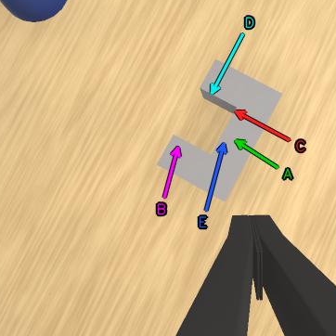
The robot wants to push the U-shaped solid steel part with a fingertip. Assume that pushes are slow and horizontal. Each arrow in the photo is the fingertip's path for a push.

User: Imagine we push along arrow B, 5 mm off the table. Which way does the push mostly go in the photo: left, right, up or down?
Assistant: up

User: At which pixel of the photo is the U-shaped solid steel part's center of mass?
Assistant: [225, 134]

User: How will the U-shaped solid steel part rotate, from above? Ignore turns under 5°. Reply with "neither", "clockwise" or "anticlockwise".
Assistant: clockwise
